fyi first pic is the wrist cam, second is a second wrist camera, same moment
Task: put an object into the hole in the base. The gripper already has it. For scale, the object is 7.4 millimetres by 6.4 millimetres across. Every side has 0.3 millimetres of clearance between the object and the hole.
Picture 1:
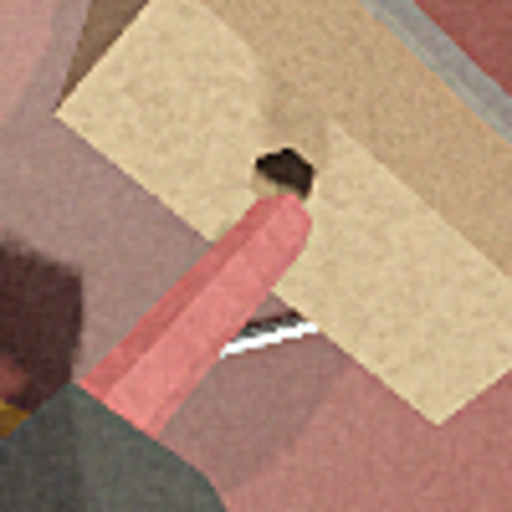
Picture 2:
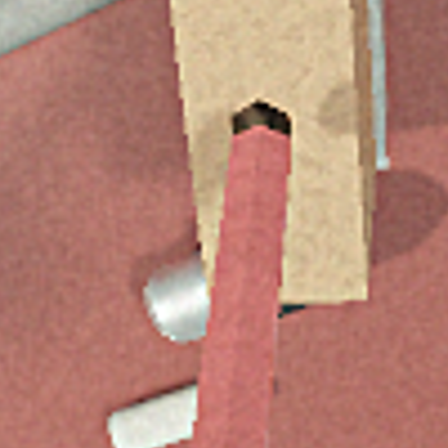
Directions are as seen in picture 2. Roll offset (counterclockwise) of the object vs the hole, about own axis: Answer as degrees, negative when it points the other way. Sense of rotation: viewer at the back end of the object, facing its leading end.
-4

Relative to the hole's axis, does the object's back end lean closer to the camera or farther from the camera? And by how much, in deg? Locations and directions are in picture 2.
17° farther

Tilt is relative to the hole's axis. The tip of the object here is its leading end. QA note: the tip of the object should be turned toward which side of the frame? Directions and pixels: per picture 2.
Right

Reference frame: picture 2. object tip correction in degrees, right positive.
6
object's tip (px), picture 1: (281, 224)
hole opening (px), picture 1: (282, 179)
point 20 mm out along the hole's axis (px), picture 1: (277, 273)
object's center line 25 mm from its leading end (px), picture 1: (214, 301)
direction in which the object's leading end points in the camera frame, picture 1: [0.33, -0.48, 0.81]
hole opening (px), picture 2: (261, 130)
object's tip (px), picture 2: (261, 149)
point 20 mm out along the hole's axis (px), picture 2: (240, 209)
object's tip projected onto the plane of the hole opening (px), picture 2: (268, 122)
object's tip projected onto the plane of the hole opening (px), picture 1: (283, 191)

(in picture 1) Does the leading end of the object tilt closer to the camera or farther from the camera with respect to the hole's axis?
farther

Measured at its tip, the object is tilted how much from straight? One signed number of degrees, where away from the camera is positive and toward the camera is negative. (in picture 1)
+12°
